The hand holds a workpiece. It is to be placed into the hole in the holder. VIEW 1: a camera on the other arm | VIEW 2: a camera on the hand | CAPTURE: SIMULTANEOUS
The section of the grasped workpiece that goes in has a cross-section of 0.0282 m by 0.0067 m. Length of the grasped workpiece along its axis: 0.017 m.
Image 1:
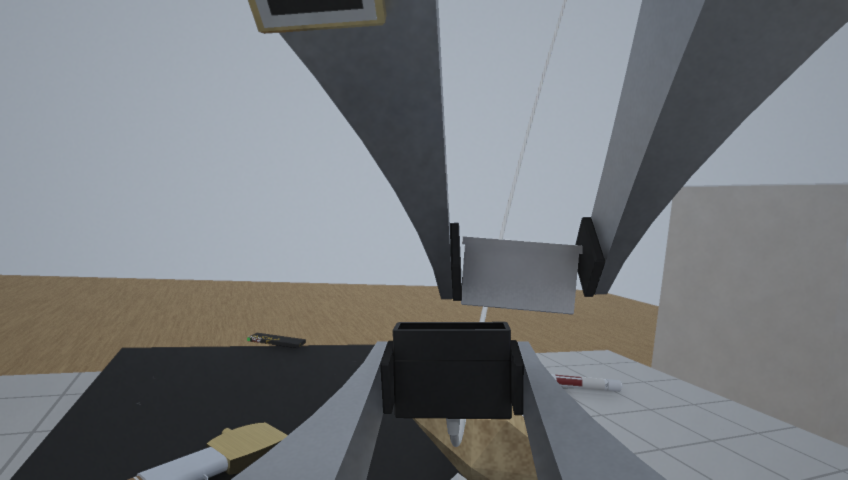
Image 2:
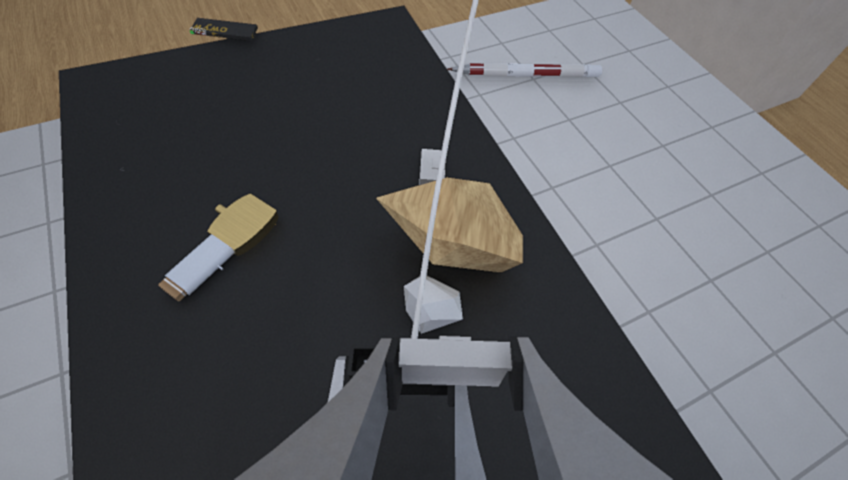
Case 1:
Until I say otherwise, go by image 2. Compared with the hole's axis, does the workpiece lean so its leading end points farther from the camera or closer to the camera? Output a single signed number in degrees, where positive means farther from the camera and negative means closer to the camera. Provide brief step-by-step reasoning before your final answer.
Leading end at (450, 373)
10 mm back along its center line: (453, 362)
If it were straight, that would be at (449, 363)
The difference has a component of 0.3 px farther from the camera
At about 3.56 px/mm, that's 0.3 / 3.56 = 0.1 mm
Its rear end leans asin(0.1 / 10) = 1° that way, so its leading end points closer to the camera
Answer: -1
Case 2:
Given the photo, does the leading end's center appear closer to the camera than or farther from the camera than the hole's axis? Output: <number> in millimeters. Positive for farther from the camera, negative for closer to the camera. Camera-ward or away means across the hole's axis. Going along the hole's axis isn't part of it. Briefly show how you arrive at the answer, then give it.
Image 2: leading end at (450, 373), hole at (397, 360)
Image 1: leading end at (515, 307), hole at (451, 326)
Let g be the gap along the axis, d the offset away from image 2's camera, and s the offset to the right in image 2
s ≈ 14.9 mm
In image 2 it looks -9.0 mm out along the axis: 0.32 g + 0.94 d - 0.14 s = -9.0
In image 1 it looks 4.5 mm out along the axis: 0.97 g + 0.23 d + 0.05 s = 4.5
Solving: g = 6.1 mm, d = -9.4 mm
Answer: -9.4
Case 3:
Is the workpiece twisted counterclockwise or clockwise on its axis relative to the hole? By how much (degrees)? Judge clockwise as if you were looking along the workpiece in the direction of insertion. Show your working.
Across its leading end, its midline runs from (402, 372) to (497, 375)
Matched to the hole, that would run from (402, 371) to (497, 375)
So it's rolled about 0°
Answer: 0 degrees
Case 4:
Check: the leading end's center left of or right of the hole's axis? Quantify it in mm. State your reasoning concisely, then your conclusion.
Leading end at (450, 373), hole at (397, 360)
Gap along the axis ≈ 6.2 mm
Pushed straight in, it lands at (450, 379)
Its miss has a component of 47.8 px right
Scale that way ≈ 3.21 px/mm
Offset = 47.8 / 3.21 = 14.9 mm
Answer: 14.9 mm right
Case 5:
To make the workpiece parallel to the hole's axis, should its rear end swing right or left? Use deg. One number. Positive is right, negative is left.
-6
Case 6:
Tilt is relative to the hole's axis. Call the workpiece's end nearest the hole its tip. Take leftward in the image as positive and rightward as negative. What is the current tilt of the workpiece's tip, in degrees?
6°
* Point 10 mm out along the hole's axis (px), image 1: (450, 289)
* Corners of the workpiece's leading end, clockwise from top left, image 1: (460, 300), (567, 310), (573, 314), (460, 304)
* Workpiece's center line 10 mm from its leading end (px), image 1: (518, 269)
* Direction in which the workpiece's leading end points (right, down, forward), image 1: [-0.08, 1.00, 0.03]
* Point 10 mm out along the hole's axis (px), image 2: (394, 349)
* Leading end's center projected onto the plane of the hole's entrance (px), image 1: (515, 331)
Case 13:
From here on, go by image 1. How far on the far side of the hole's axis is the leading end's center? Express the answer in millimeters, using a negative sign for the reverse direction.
-5.1
